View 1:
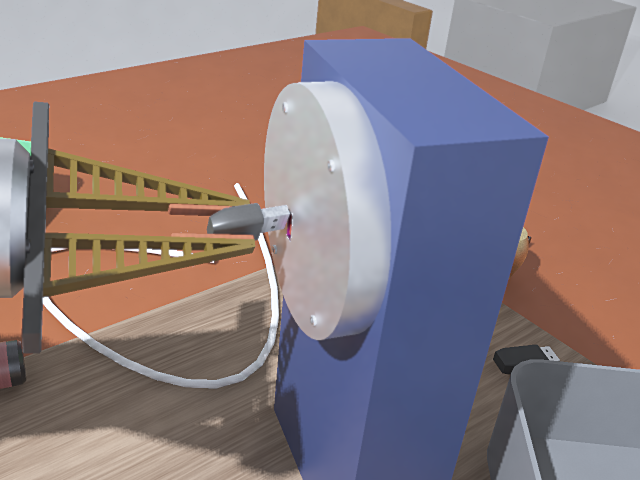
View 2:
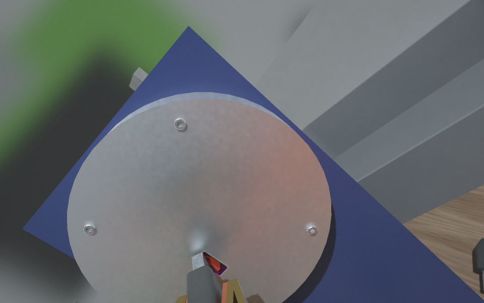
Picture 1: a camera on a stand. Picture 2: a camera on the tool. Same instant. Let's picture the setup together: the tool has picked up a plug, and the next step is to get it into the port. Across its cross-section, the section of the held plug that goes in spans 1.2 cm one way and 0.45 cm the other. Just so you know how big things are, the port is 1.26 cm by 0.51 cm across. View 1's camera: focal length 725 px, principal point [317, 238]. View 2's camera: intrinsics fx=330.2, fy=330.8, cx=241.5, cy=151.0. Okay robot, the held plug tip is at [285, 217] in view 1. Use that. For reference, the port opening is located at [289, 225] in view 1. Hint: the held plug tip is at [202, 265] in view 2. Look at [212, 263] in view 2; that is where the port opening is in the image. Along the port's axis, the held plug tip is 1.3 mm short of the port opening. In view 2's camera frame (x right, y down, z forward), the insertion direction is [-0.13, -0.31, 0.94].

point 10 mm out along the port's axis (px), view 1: [266, 228]
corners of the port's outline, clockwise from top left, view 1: [288, 209], [292, 215], [290, 241], [286, 235]
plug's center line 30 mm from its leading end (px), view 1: [215, 228]
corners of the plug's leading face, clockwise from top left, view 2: [191, 256], [202, 251], [213, 274], [203, 279]
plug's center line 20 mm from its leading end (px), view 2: [207, 301]
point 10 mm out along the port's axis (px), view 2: [213, 280]
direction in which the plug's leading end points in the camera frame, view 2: [-0.20, -0.28, 0.94]
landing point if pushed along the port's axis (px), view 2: [202, 263]
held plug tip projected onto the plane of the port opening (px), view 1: [288, 216]

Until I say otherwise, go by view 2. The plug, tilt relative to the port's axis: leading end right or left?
left

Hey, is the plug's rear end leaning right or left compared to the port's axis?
right

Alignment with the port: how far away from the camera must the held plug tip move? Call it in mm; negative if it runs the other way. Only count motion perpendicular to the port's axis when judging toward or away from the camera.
+0.4

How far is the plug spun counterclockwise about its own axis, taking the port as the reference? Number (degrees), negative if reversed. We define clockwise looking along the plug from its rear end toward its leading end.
-26.9

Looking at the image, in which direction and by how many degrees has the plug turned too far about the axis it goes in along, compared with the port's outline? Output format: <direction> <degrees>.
clockwise 26.9

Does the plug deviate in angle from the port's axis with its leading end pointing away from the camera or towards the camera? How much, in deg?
away, 1.7°

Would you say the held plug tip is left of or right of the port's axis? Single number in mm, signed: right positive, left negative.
-3.7

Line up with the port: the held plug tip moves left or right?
right

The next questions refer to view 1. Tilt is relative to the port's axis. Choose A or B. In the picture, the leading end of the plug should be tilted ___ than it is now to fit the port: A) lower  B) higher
A

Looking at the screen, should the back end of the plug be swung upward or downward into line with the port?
upward
